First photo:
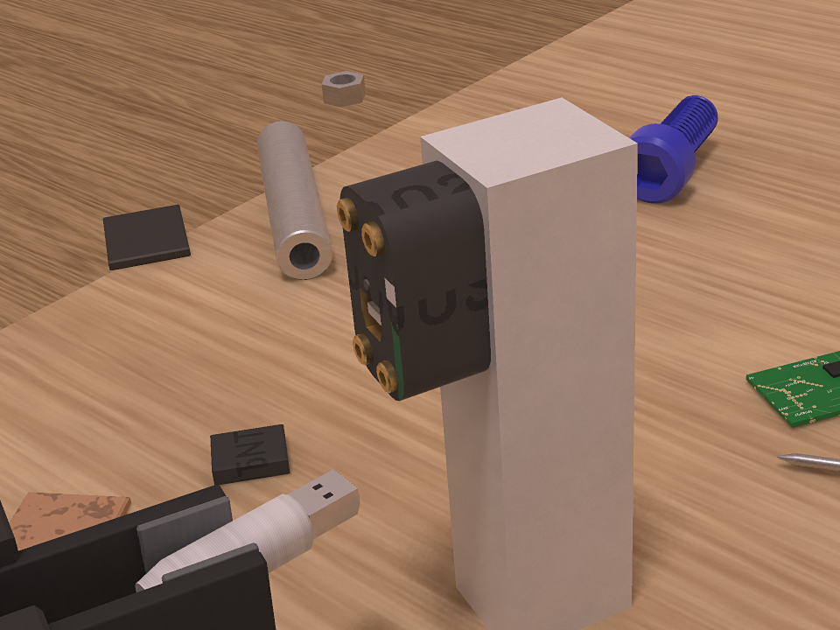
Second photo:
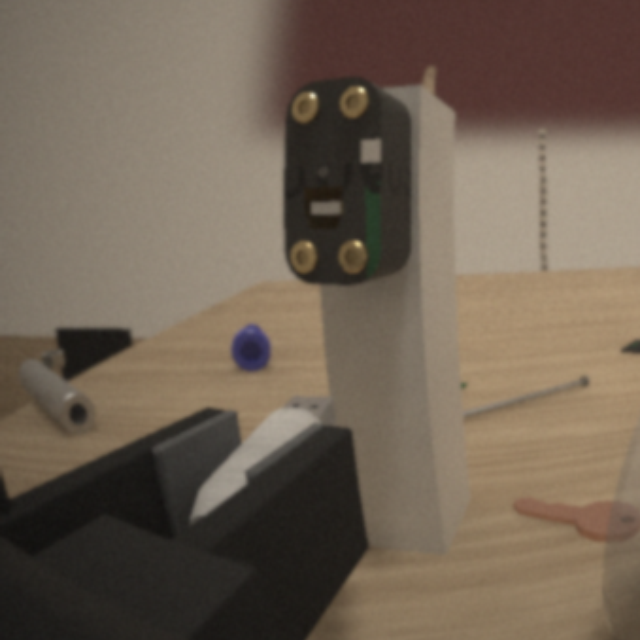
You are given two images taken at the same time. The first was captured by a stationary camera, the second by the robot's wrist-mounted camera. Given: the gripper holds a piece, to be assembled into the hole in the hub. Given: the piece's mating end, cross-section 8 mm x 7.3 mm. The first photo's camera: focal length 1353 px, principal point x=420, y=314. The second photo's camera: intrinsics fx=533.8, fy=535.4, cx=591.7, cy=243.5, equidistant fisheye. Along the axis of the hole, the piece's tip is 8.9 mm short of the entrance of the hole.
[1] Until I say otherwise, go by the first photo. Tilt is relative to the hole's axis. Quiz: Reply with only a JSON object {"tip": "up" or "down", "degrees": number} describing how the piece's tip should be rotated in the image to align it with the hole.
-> {"tip": "down", "degrees": 8}
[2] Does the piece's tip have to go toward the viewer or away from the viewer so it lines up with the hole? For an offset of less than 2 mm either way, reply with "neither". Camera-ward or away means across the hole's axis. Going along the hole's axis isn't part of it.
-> toward
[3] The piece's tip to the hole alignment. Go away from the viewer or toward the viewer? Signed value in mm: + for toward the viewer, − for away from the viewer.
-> 23
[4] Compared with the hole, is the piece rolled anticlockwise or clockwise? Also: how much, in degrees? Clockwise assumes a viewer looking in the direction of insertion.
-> 1° clockwise
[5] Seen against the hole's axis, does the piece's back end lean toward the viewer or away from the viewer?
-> toward
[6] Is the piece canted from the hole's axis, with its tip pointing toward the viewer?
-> no
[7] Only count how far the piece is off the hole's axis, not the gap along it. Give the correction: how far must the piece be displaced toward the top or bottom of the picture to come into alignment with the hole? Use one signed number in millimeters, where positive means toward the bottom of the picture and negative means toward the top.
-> -30 mm
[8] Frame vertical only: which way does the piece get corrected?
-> Toward the top
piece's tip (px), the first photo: x=348, y=492
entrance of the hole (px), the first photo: x=371, y=316
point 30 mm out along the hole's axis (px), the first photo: x=217, y=366
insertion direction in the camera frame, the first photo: [0.89, -0.29, 0.35]
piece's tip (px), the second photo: x=315, y=414
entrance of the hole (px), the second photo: x=323, y=207
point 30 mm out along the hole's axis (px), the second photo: x=228, y=204
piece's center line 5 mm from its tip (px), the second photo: x=308, y=424
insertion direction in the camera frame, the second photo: [-0.01, -0.04, 1.00]
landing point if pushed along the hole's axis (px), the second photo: x=336, y=400
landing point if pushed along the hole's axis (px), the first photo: x=388, y=477
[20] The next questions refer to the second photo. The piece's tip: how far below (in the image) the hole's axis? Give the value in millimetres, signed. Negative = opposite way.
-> 36
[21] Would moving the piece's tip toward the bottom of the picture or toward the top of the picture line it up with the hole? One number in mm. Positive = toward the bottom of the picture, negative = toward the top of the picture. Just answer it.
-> -36
